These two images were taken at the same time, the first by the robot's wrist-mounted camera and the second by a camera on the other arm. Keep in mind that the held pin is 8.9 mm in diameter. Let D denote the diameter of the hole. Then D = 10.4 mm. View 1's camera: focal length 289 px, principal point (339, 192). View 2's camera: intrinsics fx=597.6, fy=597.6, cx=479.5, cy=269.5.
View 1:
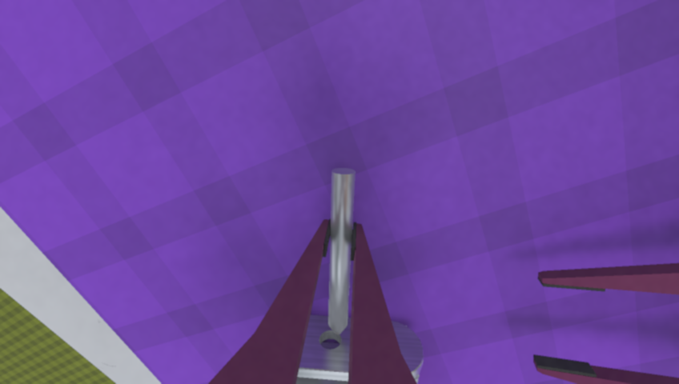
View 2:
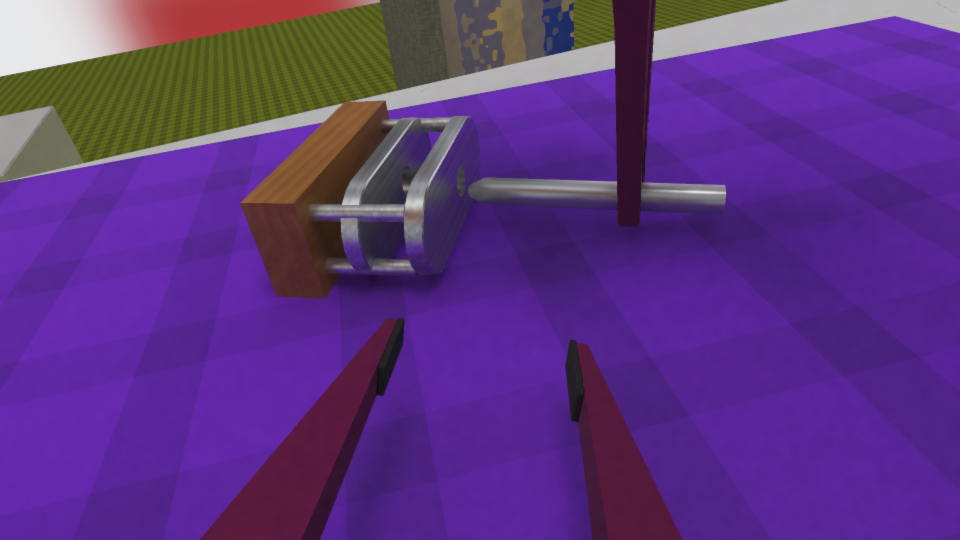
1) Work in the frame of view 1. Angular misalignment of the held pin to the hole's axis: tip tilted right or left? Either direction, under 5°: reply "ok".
ok

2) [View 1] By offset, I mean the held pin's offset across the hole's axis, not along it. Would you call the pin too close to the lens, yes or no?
No

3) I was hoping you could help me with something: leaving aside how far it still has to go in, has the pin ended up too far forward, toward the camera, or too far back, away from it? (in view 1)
back

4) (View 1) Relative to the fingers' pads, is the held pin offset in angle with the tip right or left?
Right
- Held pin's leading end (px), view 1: (337, 331)
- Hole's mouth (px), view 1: (330, 339)
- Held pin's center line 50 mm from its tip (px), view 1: (341, 237)
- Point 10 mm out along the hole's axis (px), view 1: (330, 323)
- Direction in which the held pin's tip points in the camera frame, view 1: [-0.03, 0.94, 0.35]
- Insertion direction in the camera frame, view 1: [-0.02, 0.92, 0.38]
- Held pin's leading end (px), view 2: (469, 190)
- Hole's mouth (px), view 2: (461, 180)
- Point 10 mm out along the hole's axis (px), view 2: (490, 180)
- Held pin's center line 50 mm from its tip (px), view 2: (625, 196)
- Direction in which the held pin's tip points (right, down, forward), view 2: [-0.97, -0.06, 0.21]
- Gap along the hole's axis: 3.3 mm
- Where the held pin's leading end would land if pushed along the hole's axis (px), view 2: (459, 190)
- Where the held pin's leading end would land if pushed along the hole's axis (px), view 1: (337, 336)
